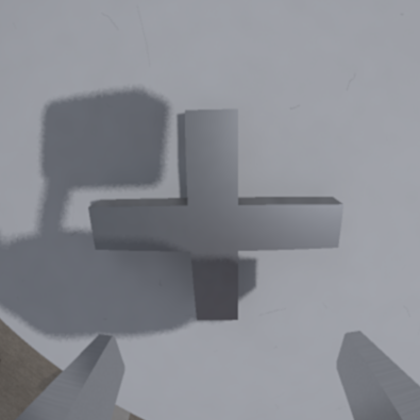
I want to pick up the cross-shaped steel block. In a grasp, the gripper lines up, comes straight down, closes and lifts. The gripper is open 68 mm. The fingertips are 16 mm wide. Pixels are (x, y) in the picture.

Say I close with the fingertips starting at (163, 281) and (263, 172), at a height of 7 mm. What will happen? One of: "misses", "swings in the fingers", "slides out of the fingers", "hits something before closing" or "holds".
holds
